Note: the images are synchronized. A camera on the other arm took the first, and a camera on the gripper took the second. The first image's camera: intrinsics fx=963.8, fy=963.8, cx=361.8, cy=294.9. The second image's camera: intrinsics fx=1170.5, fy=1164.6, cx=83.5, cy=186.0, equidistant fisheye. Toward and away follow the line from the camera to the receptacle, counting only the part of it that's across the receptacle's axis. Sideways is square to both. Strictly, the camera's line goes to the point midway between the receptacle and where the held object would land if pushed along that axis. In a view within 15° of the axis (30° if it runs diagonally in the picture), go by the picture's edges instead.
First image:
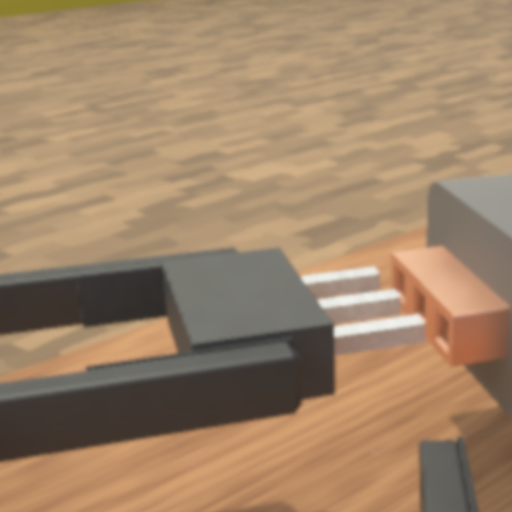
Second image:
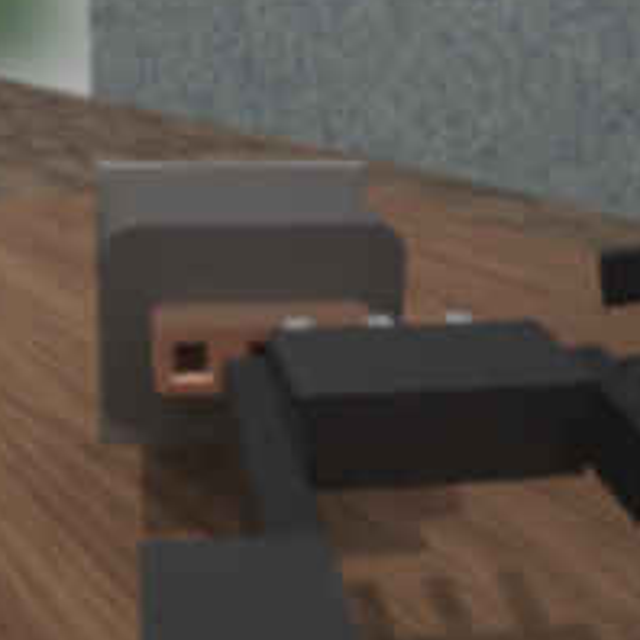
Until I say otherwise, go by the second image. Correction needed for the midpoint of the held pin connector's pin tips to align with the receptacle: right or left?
left

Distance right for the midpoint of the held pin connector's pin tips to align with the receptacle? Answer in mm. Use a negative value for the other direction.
-17

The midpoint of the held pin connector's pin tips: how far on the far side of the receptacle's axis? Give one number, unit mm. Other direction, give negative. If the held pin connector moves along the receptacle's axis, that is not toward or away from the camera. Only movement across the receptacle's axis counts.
-1

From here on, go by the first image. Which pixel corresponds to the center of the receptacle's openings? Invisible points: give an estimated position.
[419, 306]

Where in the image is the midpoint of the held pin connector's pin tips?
[397, 302]

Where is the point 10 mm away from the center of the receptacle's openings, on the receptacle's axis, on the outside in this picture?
[372, 312]

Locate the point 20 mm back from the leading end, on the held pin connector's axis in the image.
[292, 317]

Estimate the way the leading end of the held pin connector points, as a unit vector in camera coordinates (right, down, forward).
[0.95, -0.13, 0.28]

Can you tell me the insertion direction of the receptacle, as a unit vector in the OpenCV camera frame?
[0.95, -0.13, 0.27]

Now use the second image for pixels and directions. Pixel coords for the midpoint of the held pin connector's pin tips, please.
[375, 327]

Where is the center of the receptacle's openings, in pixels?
[267, 359]

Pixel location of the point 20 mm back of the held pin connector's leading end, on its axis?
[407, 375]

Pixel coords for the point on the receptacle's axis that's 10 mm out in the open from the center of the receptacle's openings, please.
[276, 383]

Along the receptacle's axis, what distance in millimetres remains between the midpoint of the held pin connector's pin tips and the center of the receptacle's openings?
10 mm

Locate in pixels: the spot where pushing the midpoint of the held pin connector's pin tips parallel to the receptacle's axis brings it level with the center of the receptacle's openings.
[362, 307]

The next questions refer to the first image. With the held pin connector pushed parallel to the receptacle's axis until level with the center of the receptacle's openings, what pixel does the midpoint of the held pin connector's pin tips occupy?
[447, 295]
